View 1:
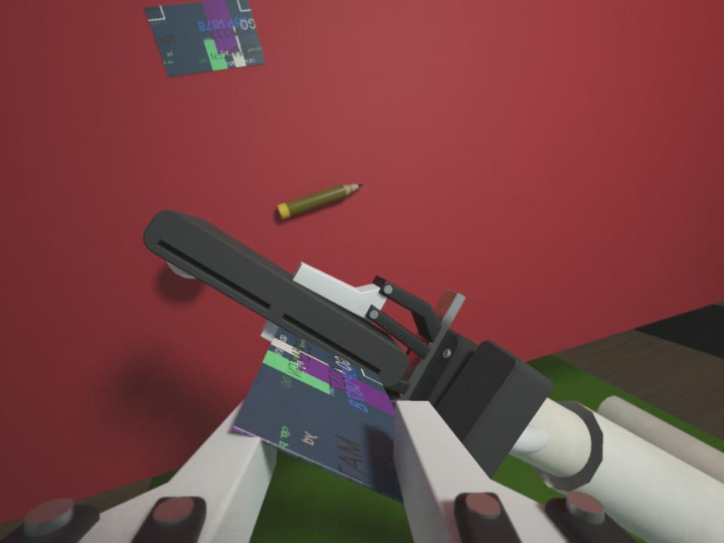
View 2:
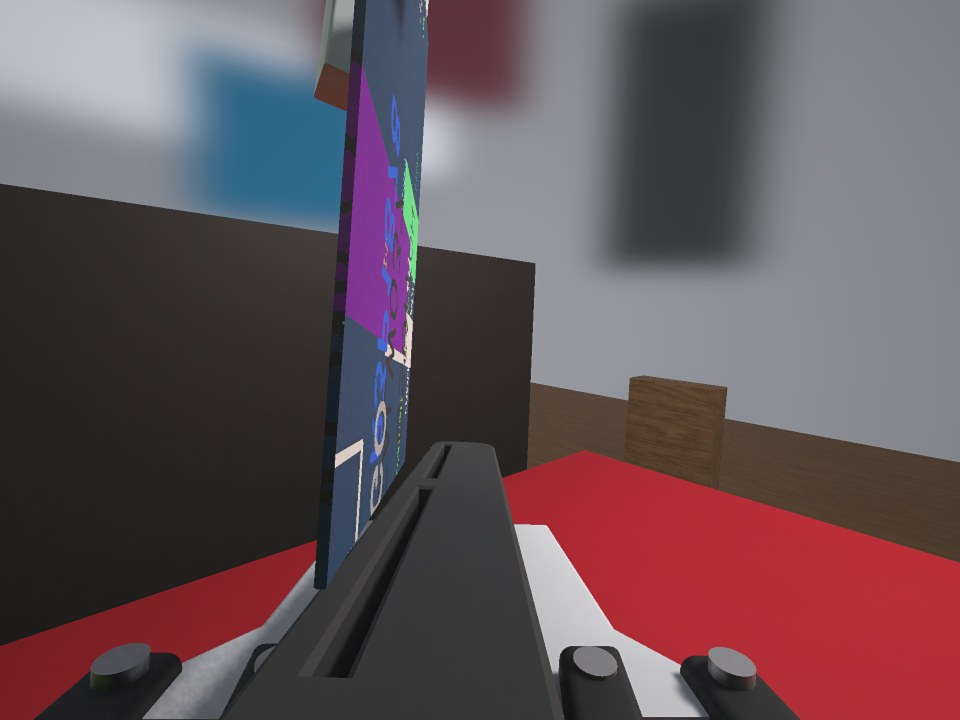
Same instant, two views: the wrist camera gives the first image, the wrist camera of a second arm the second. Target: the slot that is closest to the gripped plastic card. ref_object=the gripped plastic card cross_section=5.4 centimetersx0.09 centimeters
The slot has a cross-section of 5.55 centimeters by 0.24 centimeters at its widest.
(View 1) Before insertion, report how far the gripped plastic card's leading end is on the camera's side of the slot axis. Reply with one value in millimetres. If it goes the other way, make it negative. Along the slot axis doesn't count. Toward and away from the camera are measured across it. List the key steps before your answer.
View 1: tip at (329, 353), slot at (332, 345)
View 2: tip at (380, 496), slot at (400, 534)
Let g be the gap along the axis, d the offset away from view 1's camera, and s the offset to the right in view 1
s ≈ -2.0 mm
In view 1 it looks 3.3 mm out along the axis: 0.29 g + 0.96 d + 0.02 s = 3.3
In view 2 it looks 4.6 mm out along the axis: 0.95 g - 0.18 d - 0.26 s = 4.6
Solving: g = 4.7 mm, d = 2.1 mm
So: -2.1

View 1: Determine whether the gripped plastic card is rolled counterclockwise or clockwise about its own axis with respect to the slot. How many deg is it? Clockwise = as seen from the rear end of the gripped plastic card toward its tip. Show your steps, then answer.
Across its tip, its midline runs from (281, 329) to (375, 376)
Matched to the slot, that would run from (282, 326) to (374, 379)
So it's rolled about 4° counterclockwise
So: counterclockwise, 4 degrees

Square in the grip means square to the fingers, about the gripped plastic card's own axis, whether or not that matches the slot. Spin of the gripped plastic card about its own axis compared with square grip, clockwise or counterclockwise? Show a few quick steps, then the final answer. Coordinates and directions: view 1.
Across its tip, its midline runs from (281, 329) to (375, 376)
Square in the fingers, that would run from (274, 354) to (382, 353)
So it's rolled about 27° clockwise
So: clockwise
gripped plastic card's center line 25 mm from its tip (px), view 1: (332, 373)
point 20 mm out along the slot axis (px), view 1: (335, 358)
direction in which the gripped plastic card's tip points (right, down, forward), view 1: [-0.16, -0.06, 0.99]
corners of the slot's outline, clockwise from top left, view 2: (419, 485), (432, 486), (346, 672), (310, 670)
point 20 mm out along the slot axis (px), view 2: (410, 381)
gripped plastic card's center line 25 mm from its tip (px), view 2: (391, 309)
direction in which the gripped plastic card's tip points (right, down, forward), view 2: [-0.04, 1.00, -0.07]
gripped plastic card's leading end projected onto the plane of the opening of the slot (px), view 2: (377, 533)
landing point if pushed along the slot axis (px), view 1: (329, 350)

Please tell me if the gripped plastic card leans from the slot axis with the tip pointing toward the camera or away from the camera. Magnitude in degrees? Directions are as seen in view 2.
0 degrees
